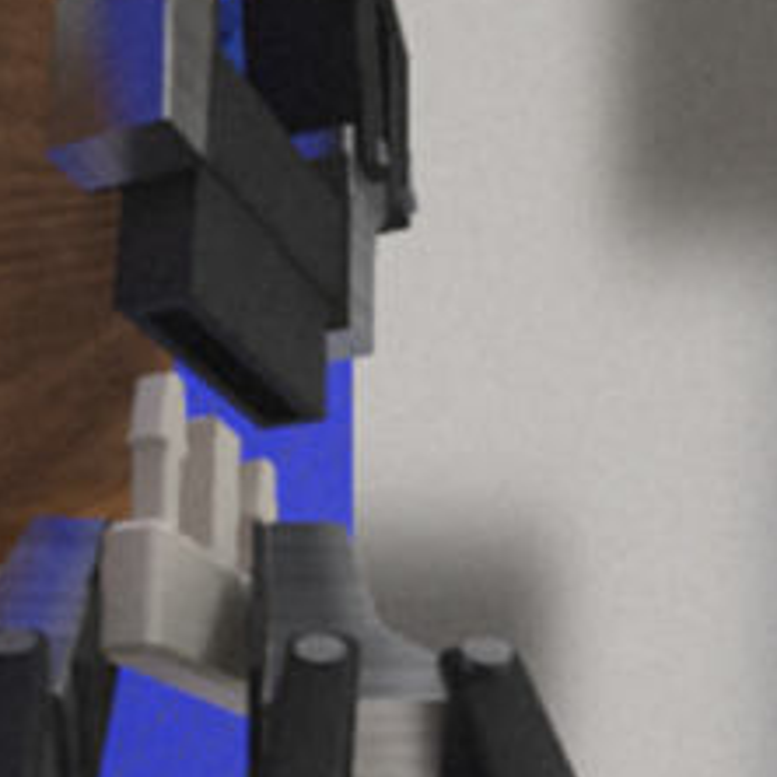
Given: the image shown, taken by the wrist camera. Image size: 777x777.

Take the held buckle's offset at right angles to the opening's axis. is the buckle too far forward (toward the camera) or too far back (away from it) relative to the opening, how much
too far forward, 3.8 mm
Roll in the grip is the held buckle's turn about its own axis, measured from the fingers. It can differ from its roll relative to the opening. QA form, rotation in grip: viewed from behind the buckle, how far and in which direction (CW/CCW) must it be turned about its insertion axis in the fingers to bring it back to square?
22° CW
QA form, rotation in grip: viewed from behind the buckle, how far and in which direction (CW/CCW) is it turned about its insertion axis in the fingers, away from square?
22° CCW
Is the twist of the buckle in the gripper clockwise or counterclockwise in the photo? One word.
counterclockwise
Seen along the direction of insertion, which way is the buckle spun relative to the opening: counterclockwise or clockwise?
It's spun clockwise.
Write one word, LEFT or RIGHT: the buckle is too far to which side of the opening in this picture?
LEFT
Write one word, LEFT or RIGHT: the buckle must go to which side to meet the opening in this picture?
RIGHT
